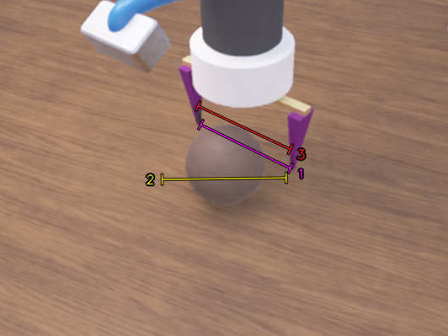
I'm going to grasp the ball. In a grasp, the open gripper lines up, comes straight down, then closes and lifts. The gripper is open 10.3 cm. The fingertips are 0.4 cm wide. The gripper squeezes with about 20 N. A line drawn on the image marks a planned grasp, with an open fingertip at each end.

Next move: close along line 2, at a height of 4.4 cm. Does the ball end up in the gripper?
No.
